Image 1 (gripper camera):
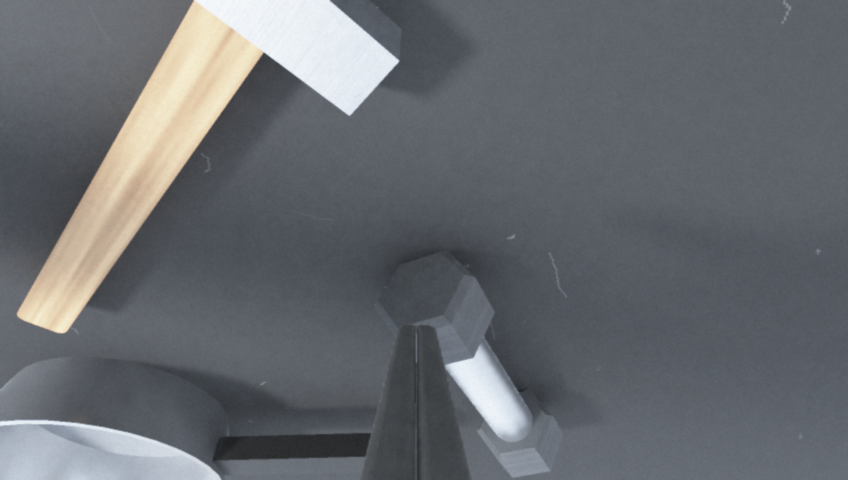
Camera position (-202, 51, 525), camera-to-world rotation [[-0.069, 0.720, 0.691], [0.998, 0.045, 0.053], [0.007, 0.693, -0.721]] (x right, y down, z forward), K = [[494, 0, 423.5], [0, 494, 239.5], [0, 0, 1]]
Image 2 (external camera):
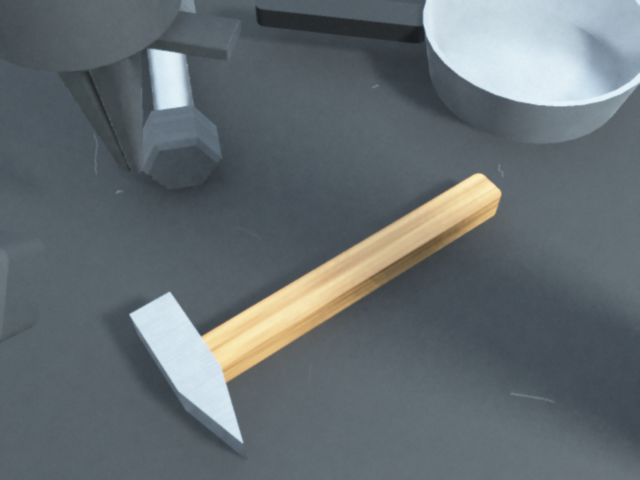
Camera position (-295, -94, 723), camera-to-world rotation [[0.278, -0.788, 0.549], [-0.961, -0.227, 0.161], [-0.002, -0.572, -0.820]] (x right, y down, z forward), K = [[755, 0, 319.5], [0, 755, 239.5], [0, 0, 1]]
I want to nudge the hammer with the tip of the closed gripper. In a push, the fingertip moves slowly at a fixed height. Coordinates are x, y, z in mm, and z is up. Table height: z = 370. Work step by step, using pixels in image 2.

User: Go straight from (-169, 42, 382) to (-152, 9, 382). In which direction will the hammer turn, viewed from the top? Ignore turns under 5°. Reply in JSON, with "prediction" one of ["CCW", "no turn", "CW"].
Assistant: Center of mass: (210, 353)
Path: (126, 372) to (201, 359)
Looking along the push, its line passes 3 mm right of the center of mass.
That leaves almost no lever to turn it.
Answer: {"prediction": "no turn"}
